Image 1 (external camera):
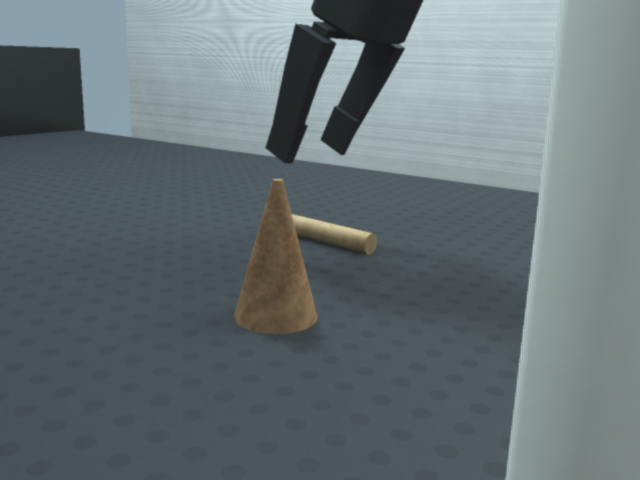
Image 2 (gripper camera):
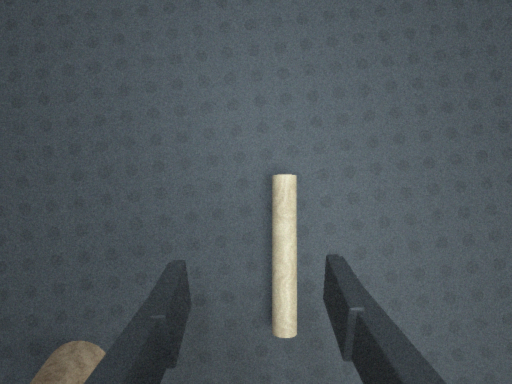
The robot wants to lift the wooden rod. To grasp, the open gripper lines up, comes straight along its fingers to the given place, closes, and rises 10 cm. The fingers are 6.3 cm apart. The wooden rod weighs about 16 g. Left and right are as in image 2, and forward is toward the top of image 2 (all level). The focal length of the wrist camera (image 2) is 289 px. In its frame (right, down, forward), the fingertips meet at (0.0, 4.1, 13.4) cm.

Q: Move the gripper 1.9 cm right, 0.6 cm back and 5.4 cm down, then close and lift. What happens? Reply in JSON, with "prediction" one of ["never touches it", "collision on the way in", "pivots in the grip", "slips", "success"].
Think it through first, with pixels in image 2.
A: Open fingertips: (236, 270) and (332, 266)
Their height above the table: 2.6 cm
Way in: clear.
Between the pads: nothing. They close 0.4 cm short of it.
Answer: {"prediction": "never touches it"}

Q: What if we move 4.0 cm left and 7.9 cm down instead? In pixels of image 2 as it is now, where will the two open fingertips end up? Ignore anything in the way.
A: (159, 255) and (244, 251)

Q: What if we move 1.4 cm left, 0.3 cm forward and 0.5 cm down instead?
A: (161, 273) and (291, 268)

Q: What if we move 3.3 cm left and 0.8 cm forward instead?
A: (116, 266) and (252, 261)

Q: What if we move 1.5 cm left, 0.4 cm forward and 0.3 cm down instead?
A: (159, 272) and (291, 267)
